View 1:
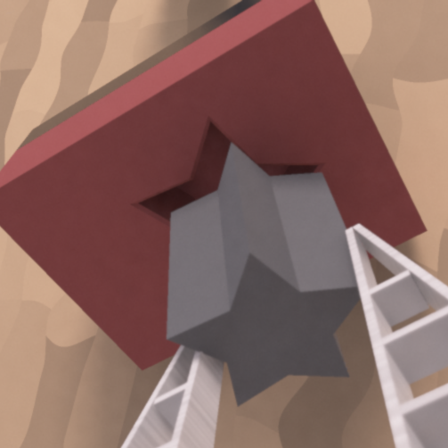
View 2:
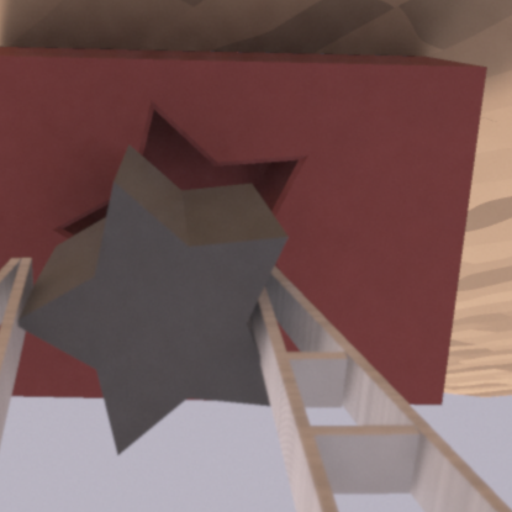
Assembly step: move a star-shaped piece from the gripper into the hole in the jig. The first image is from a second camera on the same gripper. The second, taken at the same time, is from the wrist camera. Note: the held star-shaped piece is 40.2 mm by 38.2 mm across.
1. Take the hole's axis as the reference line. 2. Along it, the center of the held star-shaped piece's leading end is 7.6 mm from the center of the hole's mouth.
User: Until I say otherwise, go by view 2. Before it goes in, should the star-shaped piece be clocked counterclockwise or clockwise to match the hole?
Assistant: clockwise
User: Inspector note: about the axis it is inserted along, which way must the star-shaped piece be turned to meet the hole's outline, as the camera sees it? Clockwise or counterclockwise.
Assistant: clockwise
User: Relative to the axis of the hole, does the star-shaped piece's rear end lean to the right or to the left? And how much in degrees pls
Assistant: Left, 1.3 degrees
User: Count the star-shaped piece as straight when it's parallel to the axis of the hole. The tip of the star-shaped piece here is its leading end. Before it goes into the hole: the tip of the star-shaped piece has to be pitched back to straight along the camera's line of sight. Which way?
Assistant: Toward the lens
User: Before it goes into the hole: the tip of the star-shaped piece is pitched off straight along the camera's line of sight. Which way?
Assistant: Away from the lens
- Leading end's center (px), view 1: x=252, y=213
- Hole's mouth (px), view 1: x=234, y=211
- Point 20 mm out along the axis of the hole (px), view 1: x=235, y=250
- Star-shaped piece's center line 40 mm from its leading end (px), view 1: x=271, y=313
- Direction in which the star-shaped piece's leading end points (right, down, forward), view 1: [-0.14, -0.55, 0.82]
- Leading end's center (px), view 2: x=163, y=246
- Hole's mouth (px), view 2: x=190, y=232
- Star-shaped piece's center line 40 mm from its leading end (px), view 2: x=162, y=309
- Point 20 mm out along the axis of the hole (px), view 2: x=197, y=263
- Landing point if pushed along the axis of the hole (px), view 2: x=161, y=235
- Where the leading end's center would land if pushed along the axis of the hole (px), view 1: x=251, y=199
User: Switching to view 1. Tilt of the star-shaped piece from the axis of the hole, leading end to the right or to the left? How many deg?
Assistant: Left, 3.5 degrees
